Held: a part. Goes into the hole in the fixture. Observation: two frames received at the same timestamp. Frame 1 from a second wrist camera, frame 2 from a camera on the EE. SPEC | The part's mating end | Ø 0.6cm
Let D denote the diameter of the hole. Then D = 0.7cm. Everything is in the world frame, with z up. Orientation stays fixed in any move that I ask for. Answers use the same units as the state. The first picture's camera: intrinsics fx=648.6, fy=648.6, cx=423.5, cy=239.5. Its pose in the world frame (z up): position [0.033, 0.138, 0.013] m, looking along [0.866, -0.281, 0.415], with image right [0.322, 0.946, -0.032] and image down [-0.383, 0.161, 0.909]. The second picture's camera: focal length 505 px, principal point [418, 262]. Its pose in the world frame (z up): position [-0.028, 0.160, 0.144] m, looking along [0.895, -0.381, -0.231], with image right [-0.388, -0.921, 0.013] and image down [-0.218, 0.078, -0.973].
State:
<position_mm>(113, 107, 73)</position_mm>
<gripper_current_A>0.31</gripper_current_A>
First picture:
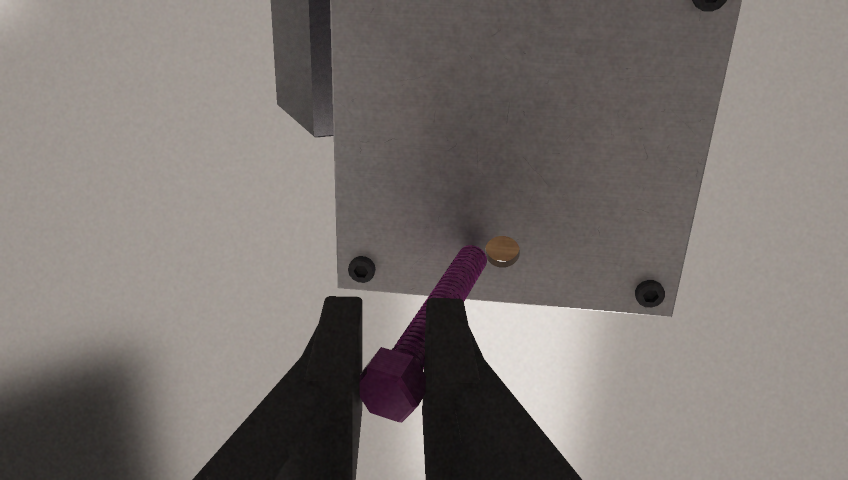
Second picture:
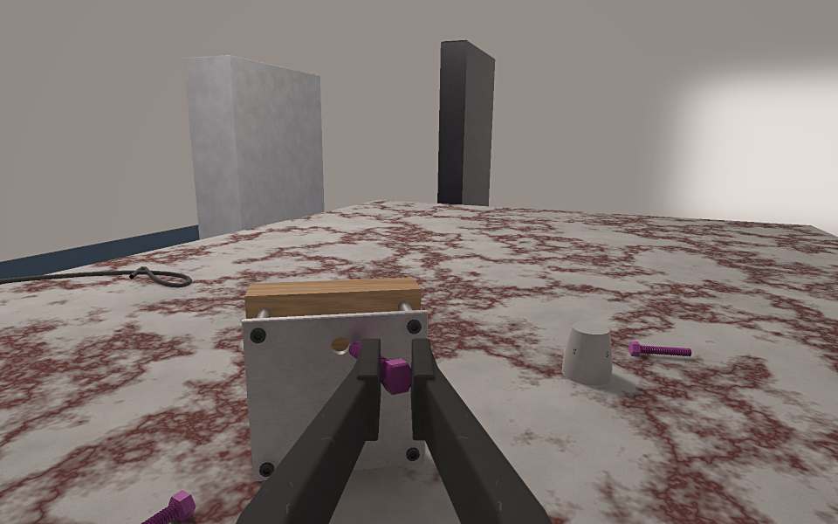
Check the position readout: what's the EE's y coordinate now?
107

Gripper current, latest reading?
0.31 A
